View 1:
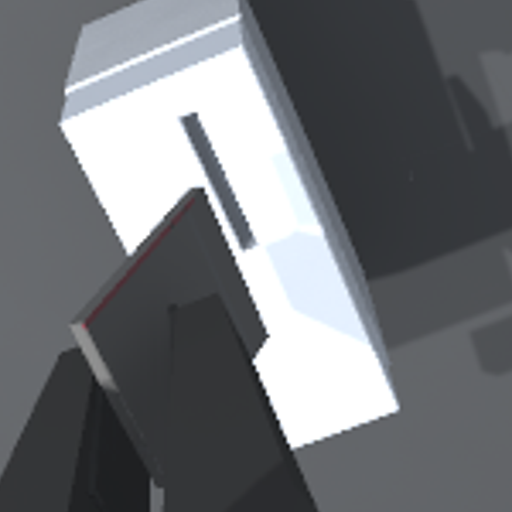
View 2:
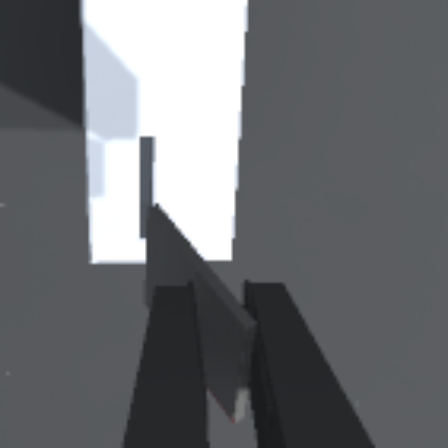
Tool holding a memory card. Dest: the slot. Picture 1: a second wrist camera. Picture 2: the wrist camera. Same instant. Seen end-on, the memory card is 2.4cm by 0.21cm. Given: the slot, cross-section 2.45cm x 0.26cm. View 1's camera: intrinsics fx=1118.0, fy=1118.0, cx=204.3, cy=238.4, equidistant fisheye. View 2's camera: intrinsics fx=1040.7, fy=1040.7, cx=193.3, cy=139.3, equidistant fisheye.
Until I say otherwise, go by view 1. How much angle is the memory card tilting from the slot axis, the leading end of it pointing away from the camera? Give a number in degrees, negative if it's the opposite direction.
-5
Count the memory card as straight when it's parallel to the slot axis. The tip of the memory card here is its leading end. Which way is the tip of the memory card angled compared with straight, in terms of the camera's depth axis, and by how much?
Toward the camera, 5°
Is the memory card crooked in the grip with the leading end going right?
yes
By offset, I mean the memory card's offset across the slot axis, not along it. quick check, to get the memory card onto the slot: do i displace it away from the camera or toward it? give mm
toward the camera, 1.6 mm
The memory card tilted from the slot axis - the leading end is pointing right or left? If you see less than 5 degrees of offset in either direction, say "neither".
right
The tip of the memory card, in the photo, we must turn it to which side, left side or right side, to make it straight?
left
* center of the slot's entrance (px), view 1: [220, 184]
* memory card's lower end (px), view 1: [231, 262]
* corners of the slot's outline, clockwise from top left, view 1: [179, 118], [196, 112], [259, 246], [243, 252]
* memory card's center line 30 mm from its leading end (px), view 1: [128, 400]
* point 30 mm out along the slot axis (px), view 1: [228, 281]
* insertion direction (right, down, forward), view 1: [-0.02, -0.46, 0.89]
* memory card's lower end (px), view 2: [150, 255]
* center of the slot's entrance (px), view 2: [146, 190]
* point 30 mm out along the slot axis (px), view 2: [152, 290]
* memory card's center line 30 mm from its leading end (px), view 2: [238, 368]
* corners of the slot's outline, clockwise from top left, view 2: [139, 138], [153, 138], [152, 238], [139, 238]
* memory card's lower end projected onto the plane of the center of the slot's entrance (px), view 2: [146, 183]
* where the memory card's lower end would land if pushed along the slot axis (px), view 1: [225, 193]
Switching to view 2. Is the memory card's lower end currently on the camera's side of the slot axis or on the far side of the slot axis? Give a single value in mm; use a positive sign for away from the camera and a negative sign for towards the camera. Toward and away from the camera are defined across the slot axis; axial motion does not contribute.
-1.7
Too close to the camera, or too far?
Too close.
